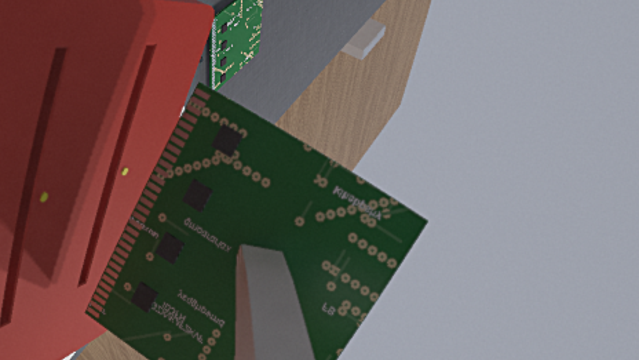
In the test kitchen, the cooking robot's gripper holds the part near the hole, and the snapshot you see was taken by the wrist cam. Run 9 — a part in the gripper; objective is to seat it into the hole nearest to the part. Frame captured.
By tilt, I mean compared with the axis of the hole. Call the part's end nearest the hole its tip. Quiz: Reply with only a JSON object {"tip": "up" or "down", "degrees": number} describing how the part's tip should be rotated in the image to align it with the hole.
{"tip": "down", "degrees": 2}
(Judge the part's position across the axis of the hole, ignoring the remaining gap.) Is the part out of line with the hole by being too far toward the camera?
No
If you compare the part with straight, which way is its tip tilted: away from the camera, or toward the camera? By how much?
Toward the camera, 5 degrees
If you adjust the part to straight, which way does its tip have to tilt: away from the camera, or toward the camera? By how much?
Away from the camera, 5 degrees
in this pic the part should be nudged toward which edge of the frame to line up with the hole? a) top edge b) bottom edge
a
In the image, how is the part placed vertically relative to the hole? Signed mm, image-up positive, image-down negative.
-2.8 mm
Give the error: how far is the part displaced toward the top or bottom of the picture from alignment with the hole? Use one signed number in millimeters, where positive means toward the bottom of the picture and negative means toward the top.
+2.8 mm
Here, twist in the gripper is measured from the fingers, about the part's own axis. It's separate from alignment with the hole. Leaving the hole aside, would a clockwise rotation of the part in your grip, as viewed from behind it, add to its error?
Yes
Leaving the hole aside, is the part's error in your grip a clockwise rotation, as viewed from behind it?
Yes
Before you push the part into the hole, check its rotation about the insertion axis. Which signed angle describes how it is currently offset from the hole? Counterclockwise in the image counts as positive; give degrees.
-11°
